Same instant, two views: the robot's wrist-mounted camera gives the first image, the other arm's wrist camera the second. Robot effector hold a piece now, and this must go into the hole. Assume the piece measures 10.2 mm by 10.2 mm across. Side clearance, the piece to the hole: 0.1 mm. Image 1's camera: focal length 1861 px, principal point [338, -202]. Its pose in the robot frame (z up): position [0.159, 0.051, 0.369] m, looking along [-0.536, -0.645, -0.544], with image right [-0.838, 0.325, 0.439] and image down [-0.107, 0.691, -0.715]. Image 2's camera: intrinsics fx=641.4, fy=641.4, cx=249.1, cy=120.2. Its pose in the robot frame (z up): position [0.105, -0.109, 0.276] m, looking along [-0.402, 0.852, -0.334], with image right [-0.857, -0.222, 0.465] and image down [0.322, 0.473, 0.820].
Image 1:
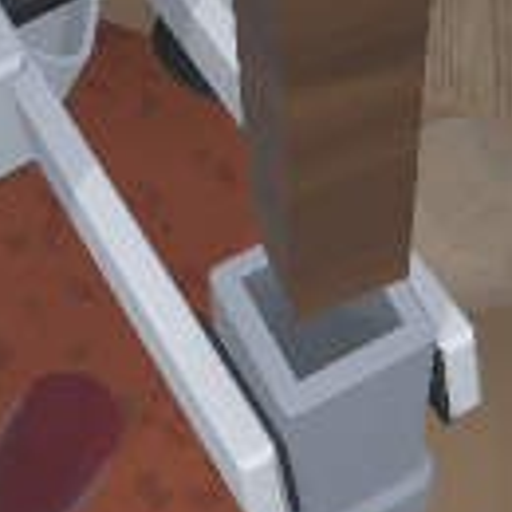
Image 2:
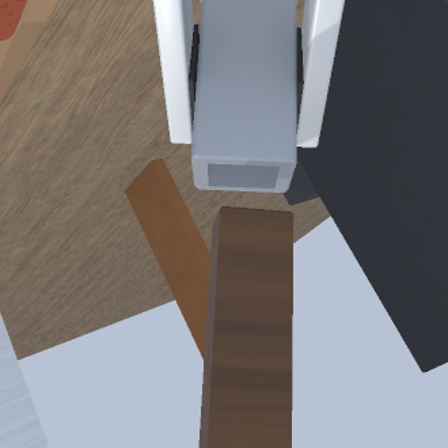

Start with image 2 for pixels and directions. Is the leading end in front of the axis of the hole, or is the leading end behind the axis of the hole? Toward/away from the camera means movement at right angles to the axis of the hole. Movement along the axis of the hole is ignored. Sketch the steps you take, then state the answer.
Image 2: leading end at [251, 217], hole at [242, 176]
Image 1: leading end at [328, 247], hole at [322, 301]
Let g be the gap along the axis, d the offset away from image 2's camera, and s the offset to the right in image 2
s ≈ 1.5 mm
In image 2 it looks 5.9 mm out along the axis: 0.95 g + 0.32 d = 5.9
In image 1 it looks 4.3 mm out along the axis: 0.38 g - 0.79 d + 0.48 s = 4.3
Solving: g = 6.7 mm, d = -1.3 mm
=> In front
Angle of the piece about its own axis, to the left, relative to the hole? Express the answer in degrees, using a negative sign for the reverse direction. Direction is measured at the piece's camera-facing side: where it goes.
-7
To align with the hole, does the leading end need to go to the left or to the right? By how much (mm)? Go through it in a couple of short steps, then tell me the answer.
Leading end at [251, 217], hole at [242, 176]
Gap along the axis ≈ 6.7 mm
Pushed straight in, it lands at [252, 174]
Its miss has a component of 9.7 px to the right
Scale that way ≈ 6.68 px/mm
Offset = 9.7 / 6.68 = 1.5 mm
=> 1.5 mm left
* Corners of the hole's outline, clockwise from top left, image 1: [240, 279], [345, 224], [405, 324], [297, 382]
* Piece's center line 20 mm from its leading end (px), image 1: [328, 136]
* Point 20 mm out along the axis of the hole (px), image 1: [322, 199]
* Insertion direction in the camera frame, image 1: [-0.01, 0.61, 0.79]
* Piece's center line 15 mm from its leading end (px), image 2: [247, 326]
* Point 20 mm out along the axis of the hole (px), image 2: [237, 314]
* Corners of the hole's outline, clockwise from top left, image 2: [207, 163], [280, 166], [274, 188], [208, 186]
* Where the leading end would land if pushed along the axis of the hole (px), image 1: [328, 279]
